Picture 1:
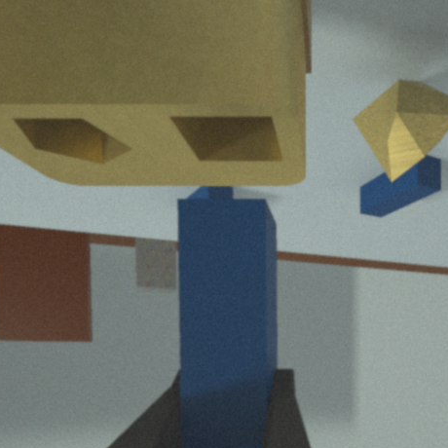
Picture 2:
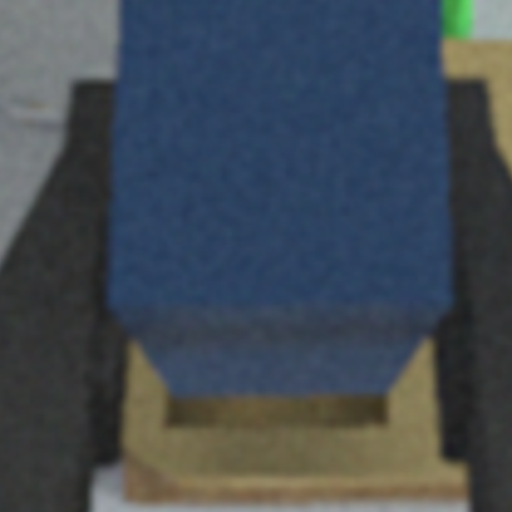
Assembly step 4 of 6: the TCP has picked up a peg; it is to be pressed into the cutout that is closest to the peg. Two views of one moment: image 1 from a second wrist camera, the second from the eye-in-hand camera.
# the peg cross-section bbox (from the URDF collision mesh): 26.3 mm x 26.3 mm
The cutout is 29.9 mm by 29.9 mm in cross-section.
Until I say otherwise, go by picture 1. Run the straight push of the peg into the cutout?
Yes. It's lined up and straight, so slide it straight in.
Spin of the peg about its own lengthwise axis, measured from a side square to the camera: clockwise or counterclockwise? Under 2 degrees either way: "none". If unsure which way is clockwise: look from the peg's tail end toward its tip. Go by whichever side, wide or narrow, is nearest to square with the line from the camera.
counterclockwise
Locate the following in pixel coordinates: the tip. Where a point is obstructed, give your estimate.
(231, 212)
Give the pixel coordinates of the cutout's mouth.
(232, 141)
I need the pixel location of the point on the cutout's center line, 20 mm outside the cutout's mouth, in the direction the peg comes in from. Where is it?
(232, 203)
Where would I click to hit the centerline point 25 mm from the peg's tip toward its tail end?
(232, 289)
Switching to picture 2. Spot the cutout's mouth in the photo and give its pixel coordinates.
(276, 313)
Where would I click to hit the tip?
(280, 285)
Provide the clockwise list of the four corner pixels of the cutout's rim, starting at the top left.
(168, 203), (384, 202), (389, 426), (163, 429)
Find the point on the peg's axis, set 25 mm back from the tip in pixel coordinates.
(280, 254)
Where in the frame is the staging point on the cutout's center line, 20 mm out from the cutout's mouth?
(276, 294)
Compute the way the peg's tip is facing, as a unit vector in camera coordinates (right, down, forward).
[-0.04, 0.34, 0.94]
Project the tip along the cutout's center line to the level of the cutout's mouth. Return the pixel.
(281, 307)
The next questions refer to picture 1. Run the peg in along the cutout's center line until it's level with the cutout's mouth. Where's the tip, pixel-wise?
(230, 142)
